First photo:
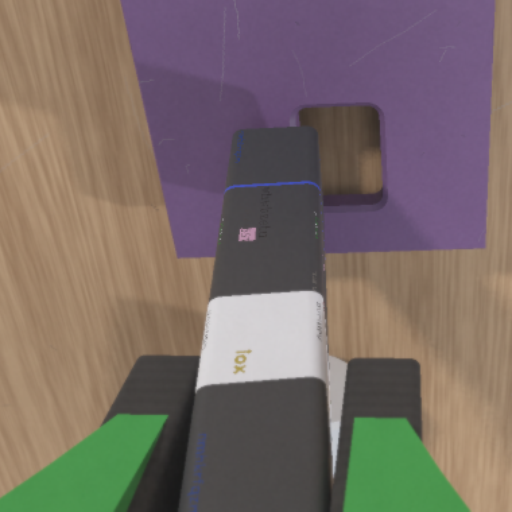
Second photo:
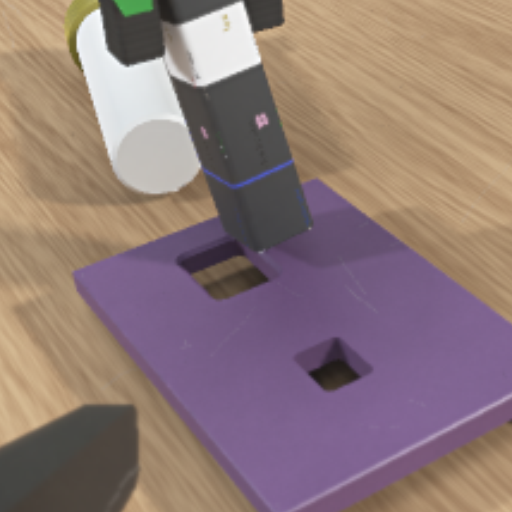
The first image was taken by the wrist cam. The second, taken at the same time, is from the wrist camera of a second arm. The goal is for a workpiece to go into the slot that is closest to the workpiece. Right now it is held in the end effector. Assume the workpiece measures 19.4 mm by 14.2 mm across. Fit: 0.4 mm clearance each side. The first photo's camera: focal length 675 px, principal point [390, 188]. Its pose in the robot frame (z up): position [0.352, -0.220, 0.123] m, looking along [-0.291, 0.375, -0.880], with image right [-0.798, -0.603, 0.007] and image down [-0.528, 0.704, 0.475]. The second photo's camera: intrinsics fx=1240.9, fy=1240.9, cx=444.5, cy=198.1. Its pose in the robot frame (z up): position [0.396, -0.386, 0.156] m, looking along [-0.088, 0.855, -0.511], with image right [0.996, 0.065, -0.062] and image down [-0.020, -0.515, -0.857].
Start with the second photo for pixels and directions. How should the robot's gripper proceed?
Swing the workpiece's rear end 9 degrees to the right and 8 degrees toward the viewer, pivoting on its tip. Move the workpiece 10 mm to the left and 3 mm toward the viewer. Then push it straight in.
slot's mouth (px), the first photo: [340, 160]
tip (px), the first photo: [280, 173]
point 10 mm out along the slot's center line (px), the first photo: [336, 186]
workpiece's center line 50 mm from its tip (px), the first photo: [268, 431]
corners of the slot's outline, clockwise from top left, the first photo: [293, 110], [378, 107], [383, 206], [304, 209]
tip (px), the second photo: [268, 228]
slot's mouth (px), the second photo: [228, 265]
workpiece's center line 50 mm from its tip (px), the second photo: [193, 6]
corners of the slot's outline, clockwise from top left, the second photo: [176, 258], [238, 233], [282, 272], [217, 299]
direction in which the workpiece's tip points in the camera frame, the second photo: [0.24, 0.88, 0.41]
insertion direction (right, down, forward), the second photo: [0.06, 0.86, 0.51]
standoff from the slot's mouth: 5 mm
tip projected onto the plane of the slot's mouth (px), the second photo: [271, 249]
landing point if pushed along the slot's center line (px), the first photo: [284, 159]
